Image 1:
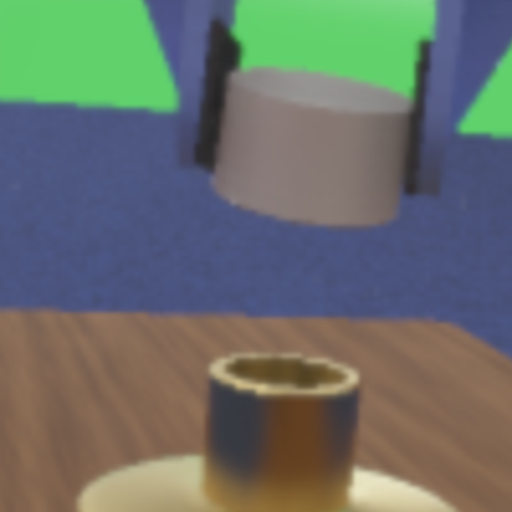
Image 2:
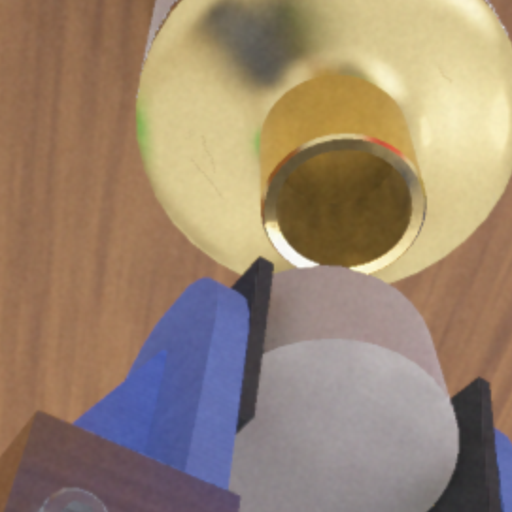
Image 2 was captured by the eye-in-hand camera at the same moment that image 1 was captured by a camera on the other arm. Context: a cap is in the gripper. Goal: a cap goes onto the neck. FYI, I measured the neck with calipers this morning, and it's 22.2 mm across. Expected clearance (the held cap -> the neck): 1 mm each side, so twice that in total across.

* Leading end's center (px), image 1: (304, 199)
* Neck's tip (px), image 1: (285, 371)
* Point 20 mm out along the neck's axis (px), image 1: (297, 235)
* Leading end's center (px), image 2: (319, 369)
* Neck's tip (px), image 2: (344, 211)
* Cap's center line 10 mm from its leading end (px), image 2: (323, 417)
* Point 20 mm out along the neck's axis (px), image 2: (357, 300)
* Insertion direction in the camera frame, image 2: [-0.09, -0.64, 0.76]
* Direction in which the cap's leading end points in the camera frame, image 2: [-0.10, -0.52, 0.85]
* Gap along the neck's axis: 24.2 mm
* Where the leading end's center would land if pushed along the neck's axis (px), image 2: (309, 255)
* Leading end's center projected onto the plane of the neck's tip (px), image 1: (291, 359)

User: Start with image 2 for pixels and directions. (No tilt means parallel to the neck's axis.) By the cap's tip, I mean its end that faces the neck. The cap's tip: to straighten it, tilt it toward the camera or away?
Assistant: Toward, by 9°.

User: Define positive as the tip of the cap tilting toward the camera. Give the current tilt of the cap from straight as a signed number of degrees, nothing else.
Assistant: -9

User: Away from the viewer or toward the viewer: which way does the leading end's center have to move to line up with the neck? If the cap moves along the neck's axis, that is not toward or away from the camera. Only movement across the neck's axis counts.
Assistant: Toward

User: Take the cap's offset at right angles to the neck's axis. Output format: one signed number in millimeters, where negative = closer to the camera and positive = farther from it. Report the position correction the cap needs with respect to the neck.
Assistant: -6.4
